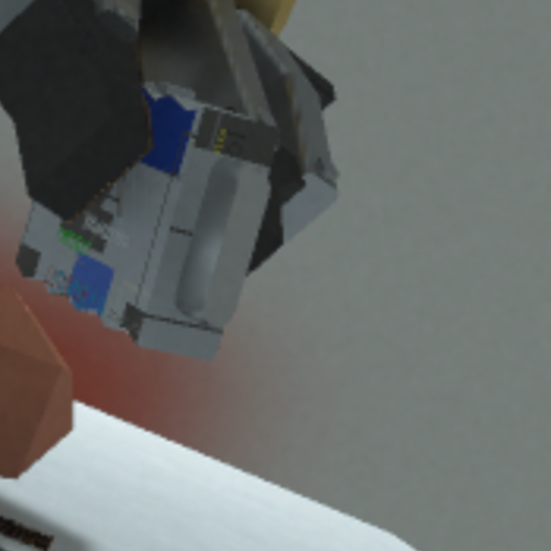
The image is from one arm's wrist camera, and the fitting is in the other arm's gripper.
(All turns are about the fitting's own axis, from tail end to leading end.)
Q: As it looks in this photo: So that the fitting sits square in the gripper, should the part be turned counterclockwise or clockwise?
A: clockwise
